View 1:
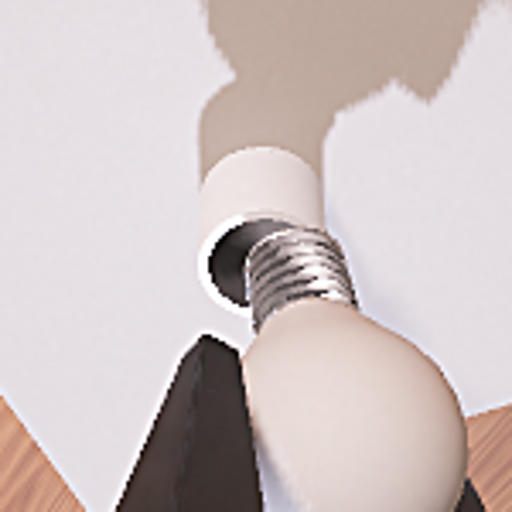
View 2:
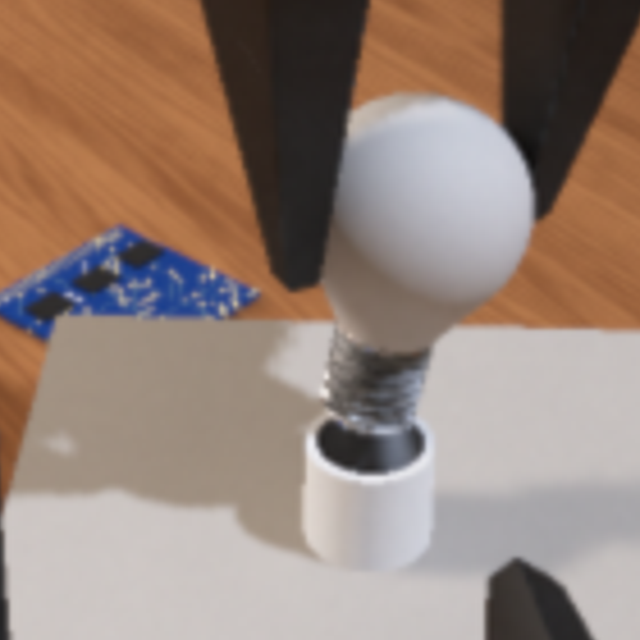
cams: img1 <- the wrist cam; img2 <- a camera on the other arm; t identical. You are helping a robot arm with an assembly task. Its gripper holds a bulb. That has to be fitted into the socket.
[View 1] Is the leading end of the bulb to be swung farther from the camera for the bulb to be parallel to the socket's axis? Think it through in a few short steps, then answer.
Leading end at [293, 263]
30 mm back along its center line: [333, 436]
If it were straight, that would be at [304, 414]
The difference has a component of 27.0 px farther from the camera
At about 6.27 px/mm, that's 27.0 / 6.27 = 4.3 mm
Its back end leans asin(4.3 / 30) = 8° that way, so its leading end points closer to the camera
So: Yes

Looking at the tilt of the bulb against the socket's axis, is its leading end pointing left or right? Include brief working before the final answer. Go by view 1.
Leading end at [293, 263]
30 mm back along its center line: [333, 436]
If it were straight, that would be at [304, 414]
The difference has a component of 28.3 px right
At about 8.54 px/mm, that's 28.3 / 8.54 = 3.3 mm
Its back end leans asin(3.3 / 30) = 6° that way, so its leading end points left
So: Left

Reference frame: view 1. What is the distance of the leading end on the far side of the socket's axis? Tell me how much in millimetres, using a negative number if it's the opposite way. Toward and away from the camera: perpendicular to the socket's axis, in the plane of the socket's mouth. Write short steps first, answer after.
View 1: leading end at [293, 263], socket at [264, 266]
View 2: leading end at [367, 407], socket at [370, 441]
Let g be the gap along the axis, d the offset away from view 1's camera, and s the offset to the right in view 1
s ≈ 4.0 mm
In view 1 it looks -0.2 mm out along the axis: 0.58 g + 0.81 d - 0.02 s = -0.2
In view 2 it looks 4.7 mm out along the axis: 0.79 g - 0.2 d + 0.57 s = 4.7
Solving: g = 2.6 mm, d = -2.0 mm
So: -2.0
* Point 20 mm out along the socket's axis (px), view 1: [268, 360]
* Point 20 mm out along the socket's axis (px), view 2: [373, 322]
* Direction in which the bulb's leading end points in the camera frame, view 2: [-0.14, 0.83, 0.53]
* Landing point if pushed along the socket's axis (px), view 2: [366, 422]
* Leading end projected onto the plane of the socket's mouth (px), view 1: [292, 252]

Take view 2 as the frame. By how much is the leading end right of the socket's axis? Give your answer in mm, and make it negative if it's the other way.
-0.5
